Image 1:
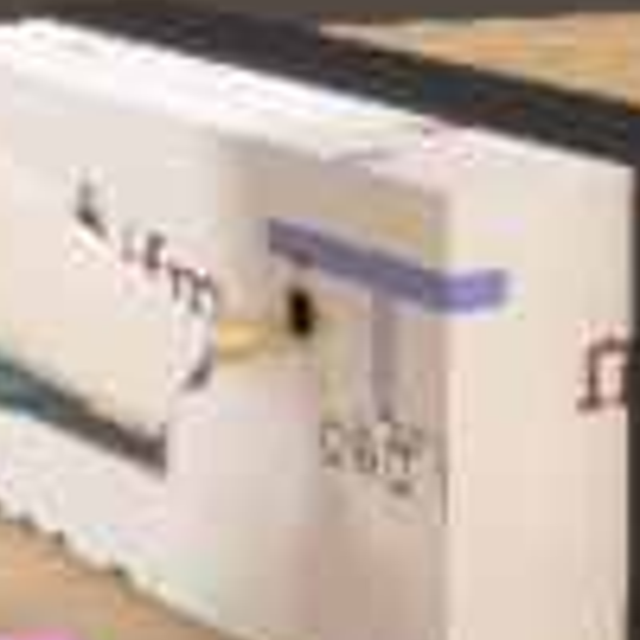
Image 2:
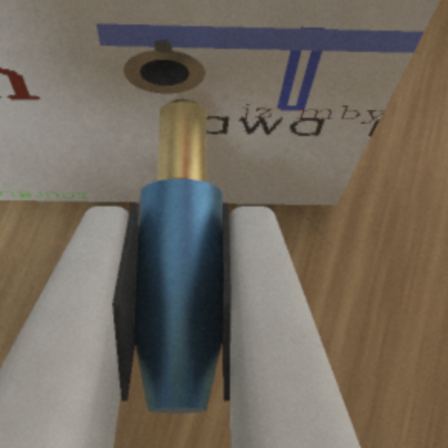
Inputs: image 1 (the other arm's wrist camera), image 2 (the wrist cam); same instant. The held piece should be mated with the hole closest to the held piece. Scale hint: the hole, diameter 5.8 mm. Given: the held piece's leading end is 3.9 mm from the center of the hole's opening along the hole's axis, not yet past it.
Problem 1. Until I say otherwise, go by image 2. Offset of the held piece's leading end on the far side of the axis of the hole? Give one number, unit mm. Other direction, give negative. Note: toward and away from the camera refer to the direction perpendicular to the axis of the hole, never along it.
+1.0
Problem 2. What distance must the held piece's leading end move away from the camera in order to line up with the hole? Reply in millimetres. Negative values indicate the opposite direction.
-1.0
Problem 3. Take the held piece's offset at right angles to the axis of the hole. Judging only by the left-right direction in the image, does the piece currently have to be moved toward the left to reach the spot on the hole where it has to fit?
Yes
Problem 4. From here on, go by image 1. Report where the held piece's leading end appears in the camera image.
(280, 331)
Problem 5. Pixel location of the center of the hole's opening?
(301, 312)
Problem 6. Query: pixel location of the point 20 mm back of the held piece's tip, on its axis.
(114, 359)
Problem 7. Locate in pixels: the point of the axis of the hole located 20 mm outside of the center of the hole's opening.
(136, 336)
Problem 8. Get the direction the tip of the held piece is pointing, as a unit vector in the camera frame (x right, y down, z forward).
[0.85, -0.12, 0.52]
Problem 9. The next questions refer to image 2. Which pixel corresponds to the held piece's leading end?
(183, 107)
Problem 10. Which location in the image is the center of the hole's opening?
(164, 72)
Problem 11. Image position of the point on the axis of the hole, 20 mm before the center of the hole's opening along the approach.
(159, 233)
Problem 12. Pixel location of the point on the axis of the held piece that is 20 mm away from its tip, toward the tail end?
(179, 272)
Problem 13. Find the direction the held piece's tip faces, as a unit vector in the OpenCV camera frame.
[0.00, -0.93, 0.36]
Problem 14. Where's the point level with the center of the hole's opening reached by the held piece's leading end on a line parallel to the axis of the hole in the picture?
(183, 77)
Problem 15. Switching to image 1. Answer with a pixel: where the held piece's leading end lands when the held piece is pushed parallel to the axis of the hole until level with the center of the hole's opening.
(312, 326)
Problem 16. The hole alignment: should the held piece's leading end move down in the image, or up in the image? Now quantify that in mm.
1.6 mm up
